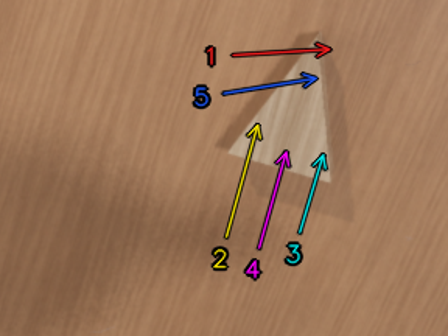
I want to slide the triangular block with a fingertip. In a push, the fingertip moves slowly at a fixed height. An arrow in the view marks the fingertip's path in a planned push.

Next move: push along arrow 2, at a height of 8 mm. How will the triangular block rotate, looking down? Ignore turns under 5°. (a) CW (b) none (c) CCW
a

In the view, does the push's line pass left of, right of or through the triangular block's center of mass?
Left of it

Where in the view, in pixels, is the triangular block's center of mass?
(294, 120)

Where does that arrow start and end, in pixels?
From (226, 237) to (257, 125)
